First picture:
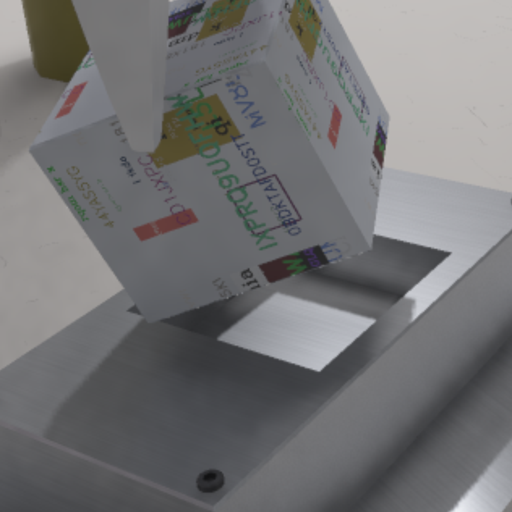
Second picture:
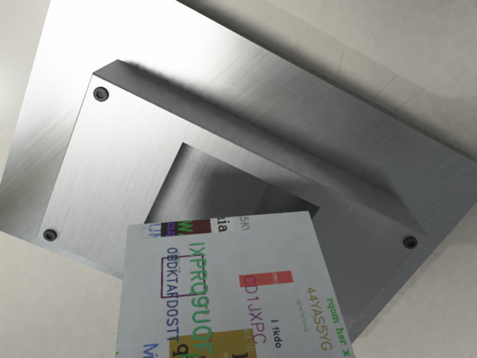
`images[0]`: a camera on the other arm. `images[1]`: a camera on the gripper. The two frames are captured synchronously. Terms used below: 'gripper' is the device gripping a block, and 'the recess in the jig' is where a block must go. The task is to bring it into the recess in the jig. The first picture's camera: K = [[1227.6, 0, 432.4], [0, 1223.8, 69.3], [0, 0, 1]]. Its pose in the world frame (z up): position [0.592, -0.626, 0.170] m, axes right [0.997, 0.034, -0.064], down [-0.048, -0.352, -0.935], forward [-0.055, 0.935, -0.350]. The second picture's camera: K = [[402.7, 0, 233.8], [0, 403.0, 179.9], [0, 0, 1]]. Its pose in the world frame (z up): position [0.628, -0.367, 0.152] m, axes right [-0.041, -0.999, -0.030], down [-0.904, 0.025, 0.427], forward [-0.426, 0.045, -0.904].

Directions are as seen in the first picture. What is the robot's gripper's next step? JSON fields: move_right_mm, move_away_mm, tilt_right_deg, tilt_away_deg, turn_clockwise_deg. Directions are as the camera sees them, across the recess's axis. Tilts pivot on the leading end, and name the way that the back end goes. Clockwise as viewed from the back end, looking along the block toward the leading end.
{"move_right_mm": 2.1, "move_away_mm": 1.1, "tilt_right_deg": 21, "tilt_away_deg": 3, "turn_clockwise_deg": 27}

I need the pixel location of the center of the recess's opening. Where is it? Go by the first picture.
(293, 281)

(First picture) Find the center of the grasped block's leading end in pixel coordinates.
(277, 215)

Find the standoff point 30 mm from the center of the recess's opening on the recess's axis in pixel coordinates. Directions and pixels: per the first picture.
(281, 175)

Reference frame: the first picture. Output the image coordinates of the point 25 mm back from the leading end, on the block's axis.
(230, 136)

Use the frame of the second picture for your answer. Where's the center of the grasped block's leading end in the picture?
(220, 267)

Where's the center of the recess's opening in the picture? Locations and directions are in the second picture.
(219, 234)

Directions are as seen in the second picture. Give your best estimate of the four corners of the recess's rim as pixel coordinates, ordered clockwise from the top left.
(182, 141), (320, 207), (250, 309), (127, 258)

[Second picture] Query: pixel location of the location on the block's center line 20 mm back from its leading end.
(226, 318)

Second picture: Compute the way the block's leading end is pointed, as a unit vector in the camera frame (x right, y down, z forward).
[-0.11, -0.70, 0.70]

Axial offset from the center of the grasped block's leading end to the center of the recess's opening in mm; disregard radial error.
20 mm

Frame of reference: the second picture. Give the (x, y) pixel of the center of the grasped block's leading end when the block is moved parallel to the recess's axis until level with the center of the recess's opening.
(223, 237)

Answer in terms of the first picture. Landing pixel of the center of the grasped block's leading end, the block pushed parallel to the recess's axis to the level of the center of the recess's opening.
(285, 284)
